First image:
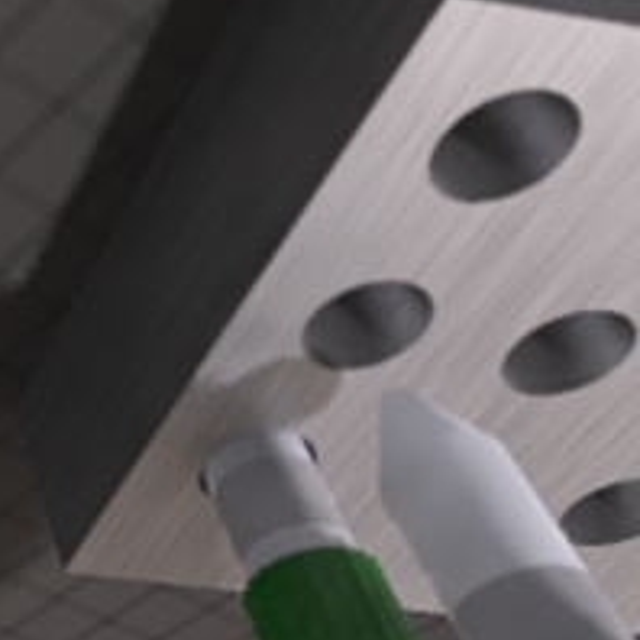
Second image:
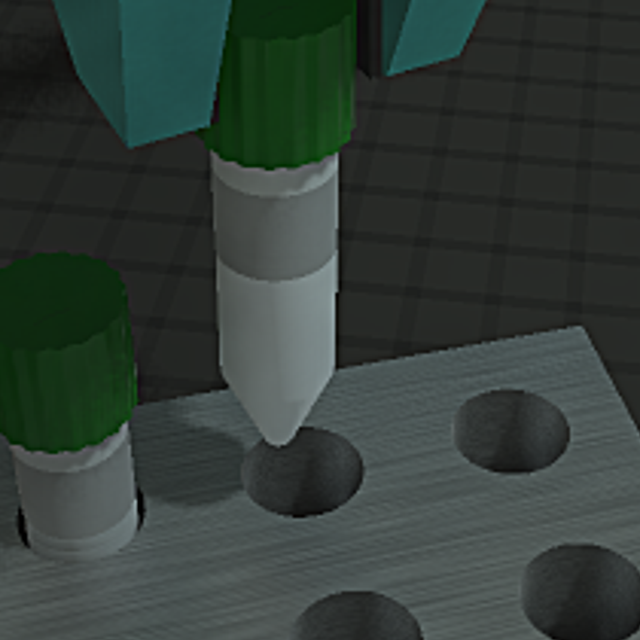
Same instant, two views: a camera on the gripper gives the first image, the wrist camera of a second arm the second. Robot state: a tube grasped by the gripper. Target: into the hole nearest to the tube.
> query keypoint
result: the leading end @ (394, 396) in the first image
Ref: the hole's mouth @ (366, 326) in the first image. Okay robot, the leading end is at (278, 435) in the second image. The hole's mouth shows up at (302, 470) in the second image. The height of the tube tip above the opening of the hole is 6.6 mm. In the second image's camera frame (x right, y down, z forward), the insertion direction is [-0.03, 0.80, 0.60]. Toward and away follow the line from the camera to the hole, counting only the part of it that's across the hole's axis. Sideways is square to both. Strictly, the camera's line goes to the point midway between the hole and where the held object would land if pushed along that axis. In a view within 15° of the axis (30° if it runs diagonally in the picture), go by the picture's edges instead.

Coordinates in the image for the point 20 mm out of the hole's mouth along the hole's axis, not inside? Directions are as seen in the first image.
(466, 493)
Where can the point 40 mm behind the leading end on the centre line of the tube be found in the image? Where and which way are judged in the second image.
(274, 74)
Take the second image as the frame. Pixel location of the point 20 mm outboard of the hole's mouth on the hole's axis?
(297, 315)
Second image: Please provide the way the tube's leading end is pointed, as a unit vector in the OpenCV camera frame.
[-0.05, 0.81, 0.59]
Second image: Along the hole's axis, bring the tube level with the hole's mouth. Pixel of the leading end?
(280, 485)
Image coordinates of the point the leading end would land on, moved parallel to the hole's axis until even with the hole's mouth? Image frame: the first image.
(364, 346)
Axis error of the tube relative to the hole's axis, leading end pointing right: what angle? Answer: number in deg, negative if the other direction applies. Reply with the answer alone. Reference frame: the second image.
-1
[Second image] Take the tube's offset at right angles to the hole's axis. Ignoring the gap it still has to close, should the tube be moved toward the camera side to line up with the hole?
No
